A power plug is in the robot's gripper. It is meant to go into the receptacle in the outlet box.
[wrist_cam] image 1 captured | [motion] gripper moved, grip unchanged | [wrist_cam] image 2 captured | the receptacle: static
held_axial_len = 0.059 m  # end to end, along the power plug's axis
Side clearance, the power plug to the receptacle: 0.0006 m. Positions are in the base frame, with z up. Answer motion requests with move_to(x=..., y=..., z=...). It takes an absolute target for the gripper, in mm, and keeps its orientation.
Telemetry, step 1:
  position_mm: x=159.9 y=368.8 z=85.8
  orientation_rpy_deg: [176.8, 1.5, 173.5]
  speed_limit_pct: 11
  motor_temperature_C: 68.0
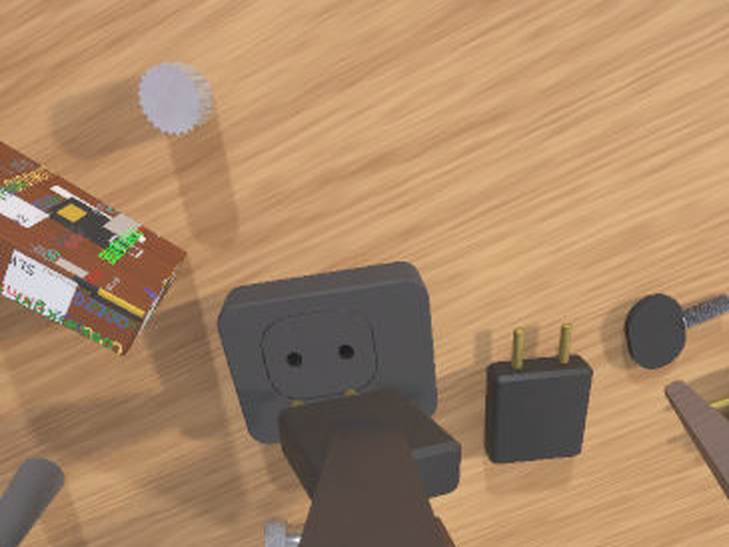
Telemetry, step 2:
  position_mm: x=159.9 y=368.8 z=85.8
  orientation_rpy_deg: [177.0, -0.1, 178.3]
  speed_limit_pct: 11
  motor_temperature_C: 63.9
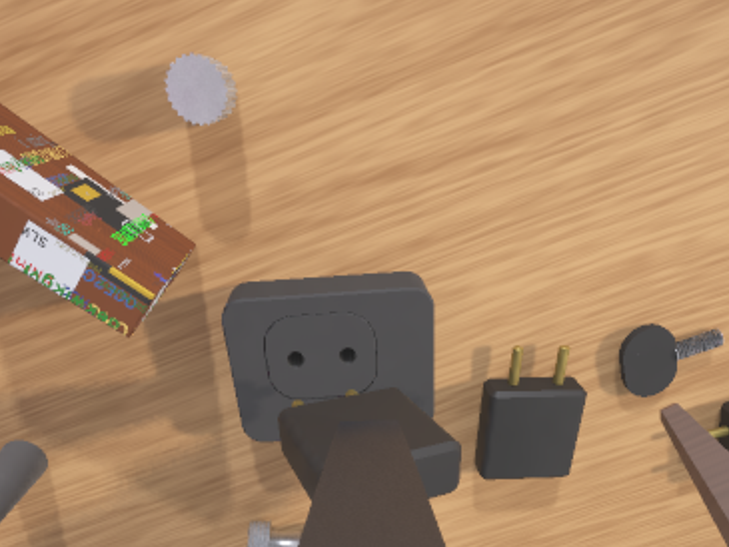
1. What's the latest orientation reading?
[177.0, -0.1, 178.3]

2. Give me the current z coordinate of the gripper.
85.8
